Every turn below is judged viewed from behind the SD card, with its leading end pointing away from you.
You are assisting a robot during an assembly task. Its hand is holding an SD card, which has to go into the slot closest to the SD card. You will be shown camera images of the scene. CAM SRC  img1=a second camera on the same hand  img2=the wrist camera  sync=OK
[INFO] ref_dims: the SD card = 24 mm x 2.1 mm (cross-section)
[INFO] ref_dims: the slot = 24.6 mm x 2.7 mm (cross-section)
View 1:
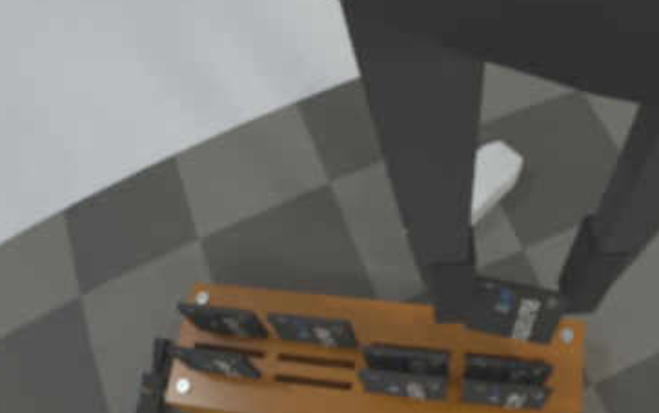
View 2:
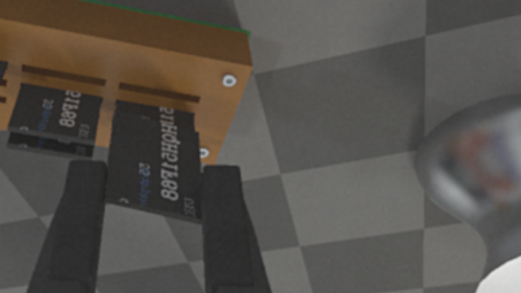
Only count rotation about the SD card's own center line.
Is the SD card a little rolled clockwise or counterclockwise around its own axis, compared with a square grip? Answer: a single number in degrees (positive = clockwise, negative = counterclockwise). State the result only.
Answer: +16

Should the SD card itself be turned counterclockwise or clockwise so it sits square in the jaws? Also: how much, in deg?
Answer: 16° counterclockwise
